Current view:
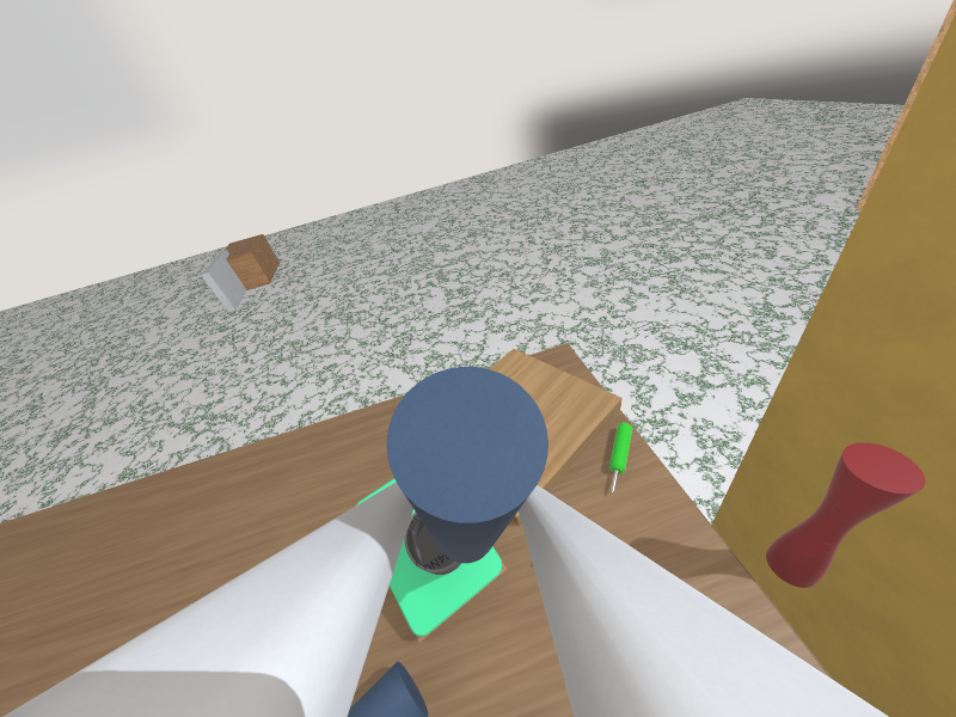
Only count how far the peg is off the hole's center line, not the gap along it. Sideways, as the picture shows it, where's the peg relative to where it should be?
Too far right

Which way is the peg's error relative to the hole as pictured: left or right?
Right
